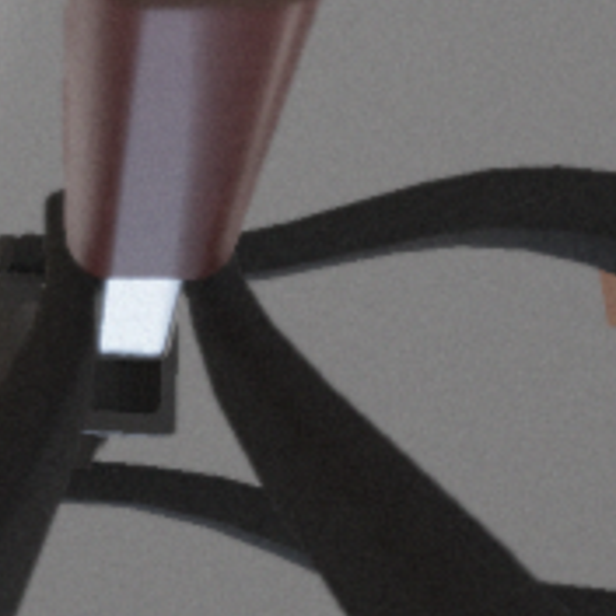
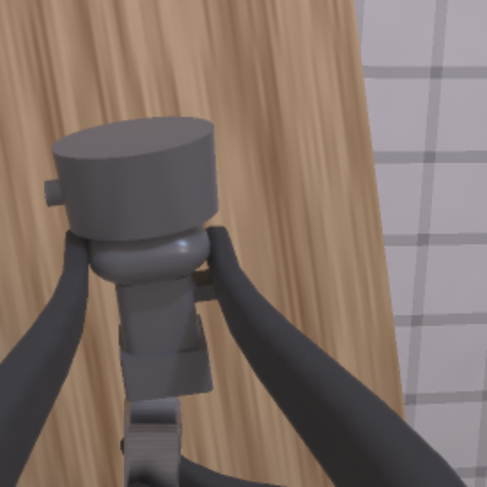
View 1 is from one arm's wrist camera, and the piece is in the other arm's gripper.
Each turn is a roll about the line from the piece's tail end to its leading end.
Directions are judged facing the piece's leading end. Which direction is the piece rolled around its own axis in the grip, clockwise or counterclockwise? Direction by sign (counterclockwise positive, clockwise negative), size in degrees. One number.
0.6
